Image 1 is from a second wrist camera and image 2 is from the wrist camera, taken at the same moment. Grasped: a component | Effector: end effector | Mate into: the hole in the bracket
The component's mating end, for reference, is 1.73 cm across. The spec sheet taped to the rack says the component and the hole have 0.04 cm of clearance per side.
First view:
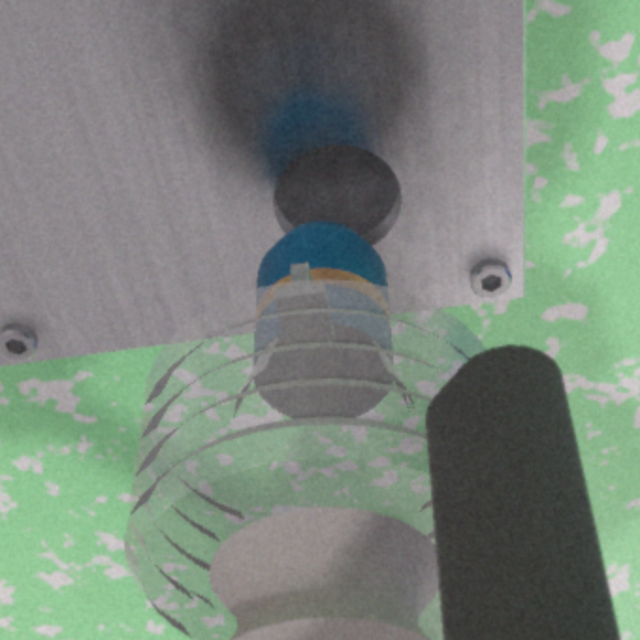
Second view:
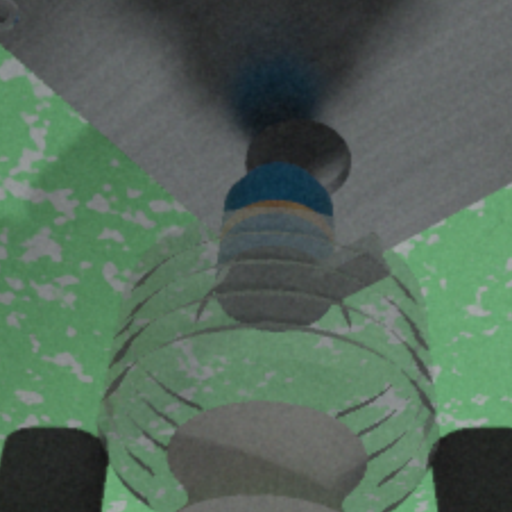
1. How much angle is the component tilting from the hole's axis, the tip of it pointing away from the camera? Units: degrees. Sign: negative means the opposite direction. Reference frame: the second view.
0

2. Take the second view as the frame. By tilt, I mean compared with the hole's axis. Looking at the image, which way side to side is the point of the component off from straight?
Right

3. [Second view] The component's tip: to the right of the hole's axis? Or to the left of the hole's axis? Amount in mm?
left, 3.3 mm

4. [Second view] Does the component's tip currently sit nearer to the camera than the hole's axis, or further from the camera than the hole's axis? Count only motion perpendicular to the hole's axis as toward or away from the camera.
nearer

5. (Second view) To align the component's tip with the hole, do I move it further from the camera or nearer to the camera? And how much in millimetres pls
further, 1.1 mm
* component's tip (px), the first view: [321, 259]
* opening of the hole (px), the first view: [337, 202]
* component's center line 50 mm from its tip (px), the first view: [326, 563]
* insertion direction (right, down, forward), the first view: [-0.04, -0.75, 0.66]
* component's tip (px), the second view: [279, 193]
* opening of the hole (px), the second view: [298, 163]
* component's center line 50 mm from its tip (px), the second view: [267, 450]
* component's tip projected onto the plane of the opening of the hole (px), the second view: [278, 158]
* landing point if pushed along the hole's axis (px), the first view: [319, 217]

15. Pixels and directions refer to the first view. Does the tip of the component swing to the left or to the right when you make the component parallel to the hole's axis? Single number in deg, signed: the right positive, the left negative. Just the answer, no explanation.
-1
